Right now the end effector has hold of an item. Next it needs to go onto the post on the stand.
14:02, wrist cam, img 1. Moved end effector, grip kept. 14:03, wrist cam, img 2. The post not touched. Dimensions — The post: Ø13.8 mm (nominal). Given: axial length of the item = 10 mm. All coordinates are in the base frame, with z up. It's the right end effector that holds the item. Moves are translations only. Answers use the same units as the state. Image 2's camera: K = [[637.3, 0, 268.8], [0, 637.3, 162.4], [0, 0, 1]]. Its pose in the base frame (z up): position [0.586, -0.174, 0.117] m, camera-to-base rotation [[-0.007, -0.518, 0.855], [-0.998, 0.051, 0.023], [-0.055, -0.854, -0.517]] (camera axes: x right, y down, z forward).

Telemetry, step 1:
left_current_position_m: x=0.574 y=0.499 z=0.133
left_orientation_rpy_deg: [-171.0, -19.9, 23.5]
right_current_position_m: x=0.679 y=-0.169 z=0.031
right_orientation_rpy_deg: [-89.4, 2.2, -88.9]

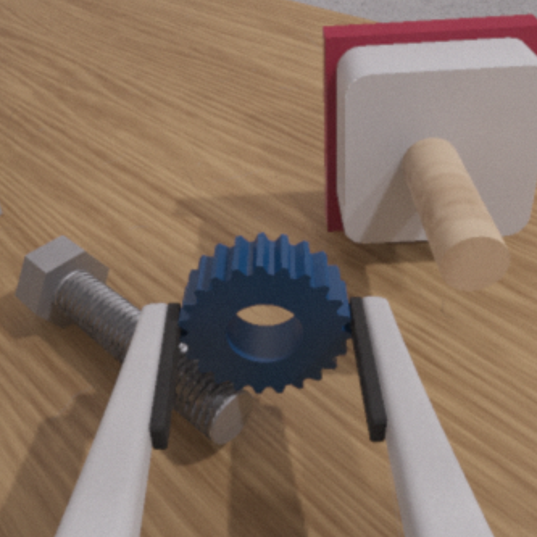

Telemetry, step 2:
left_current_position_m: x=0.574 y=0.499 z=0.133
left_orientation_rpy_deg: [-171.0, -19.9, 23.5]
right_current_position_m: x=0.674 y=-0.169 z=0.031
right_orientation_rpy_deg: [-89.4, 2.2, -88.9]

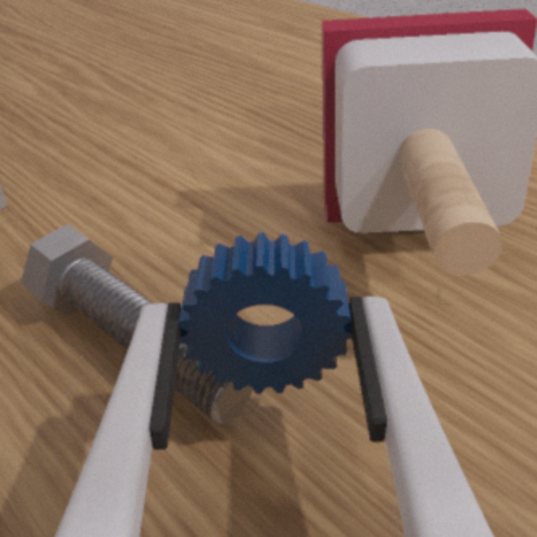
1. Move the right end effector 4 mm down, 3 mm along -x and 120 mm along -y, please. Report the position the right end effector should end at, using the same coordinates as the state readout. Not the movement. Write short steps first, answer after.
Now at x=0.674 y=-0.169 z=0.031
Move by x=-0.003 y=-0.120 z=-0.004
x: 0.674 - 0.003 = 0.671
y: -0.169 - 0.120 = -0.289
z: 0.031 - 0.004 = 0.027
=> x=0.671 y=-0.289 z=0.027
